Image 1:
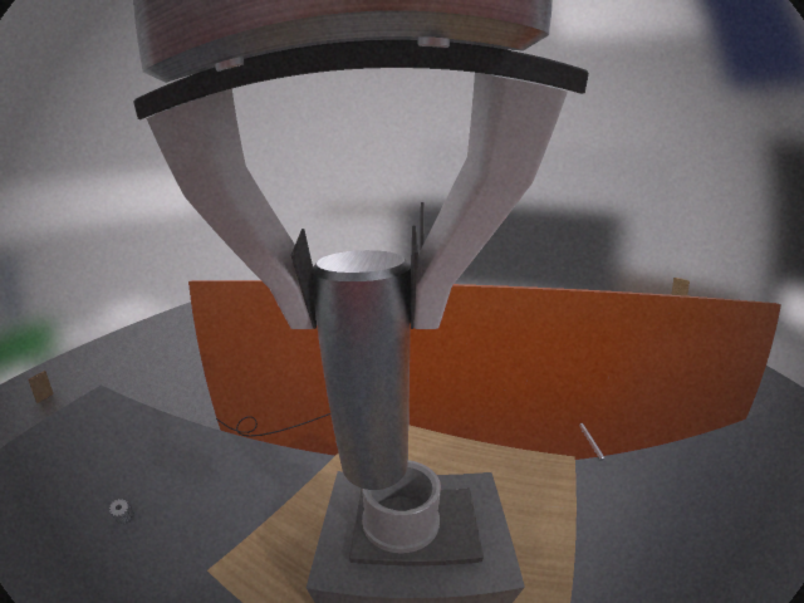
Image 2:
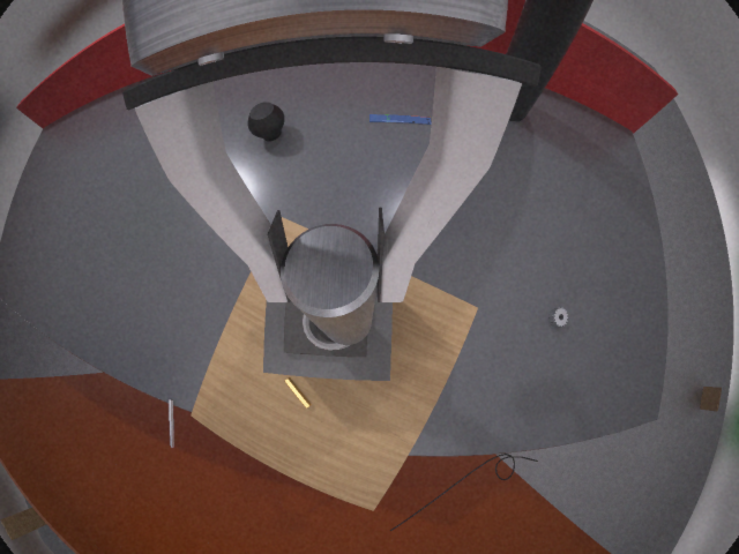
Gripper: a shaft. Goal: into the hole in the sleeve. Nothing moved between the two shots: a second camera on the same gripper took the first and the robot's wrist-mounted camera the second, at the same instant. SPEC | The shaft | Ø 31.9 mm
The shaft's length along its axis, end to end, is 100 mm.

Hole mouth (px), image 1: (401, 484)
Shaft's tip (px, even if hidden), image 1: (374, 465)
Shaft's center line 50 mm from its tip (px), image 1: (368, 387)
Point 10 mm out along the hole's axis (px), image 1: (401, 471)
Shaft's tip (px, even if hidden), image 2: (347, 321)
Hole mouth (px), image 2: (330, 321)
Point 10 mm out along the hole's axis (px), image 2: (328, 321)
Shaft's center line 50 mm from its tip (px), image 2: (340, 303)
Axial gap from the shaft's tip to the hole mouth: 14 mm
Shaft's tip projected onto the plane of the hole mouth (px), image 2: (348, 321)
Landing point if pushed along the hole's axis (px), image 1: (376, 484)
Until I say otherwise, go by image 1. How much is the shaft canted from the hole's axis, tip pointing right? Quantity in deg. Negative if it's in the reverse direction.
1
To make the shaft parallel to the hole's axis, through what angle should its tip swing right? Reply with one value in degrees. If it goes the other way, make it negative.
-1
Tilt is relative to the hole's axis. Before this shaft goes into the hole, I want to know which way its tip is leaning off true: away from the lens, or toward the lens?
Away from the lens
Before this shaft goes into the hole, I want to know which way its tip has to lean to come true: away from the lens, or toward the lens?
Toward the lens
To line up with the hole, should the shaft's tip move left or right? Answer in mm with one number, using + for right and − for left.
13
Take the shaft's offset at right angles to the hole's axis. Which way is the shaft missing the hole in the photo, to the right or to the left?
It's missing it to the left.
